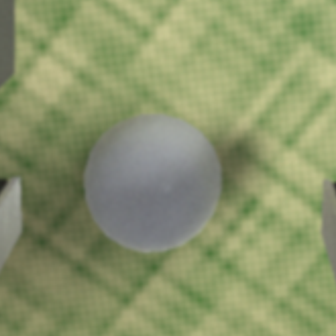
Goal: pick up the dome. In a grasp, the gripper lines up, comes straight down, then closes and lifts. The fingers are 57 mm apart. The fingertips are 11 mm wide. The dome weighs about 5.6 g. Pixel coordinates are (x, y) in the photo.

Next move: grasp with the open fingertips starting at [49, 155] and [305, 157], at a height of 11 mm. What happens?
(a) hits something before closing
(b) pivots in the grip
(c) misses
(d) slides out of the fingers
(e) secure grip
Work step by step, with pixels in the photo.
Way in: clear.
The fingers overlap it by 4 mm from their tips.
They meet a corner or a slope.
That's too steep for friction to hold.
Answer: d
